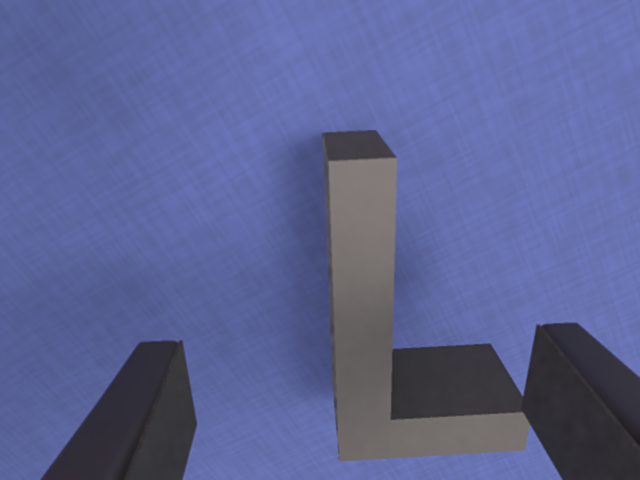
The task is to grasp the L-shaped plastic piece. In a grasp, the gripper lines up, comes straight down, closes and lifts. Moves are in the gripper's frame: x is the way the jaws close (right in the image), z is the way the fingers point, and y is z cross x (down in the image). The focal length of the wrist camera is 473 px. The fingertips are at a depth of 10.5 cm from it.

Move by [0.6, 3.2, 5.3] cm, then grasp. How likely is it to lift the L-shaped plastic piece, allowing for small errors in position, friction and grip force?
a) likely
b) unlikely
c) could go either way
b

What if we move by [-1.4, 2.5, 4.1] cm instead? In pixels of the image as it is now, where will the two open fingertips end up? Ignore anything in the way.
[183, 360] and [416, 349]

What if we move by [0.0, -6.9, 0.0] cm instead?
[130, 42] and [590, 28]

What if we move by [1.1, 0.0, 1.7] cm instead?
[246, 335] and [538, 322]

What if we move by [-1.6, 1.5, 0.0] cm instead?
[129, 437] and [450, 422]
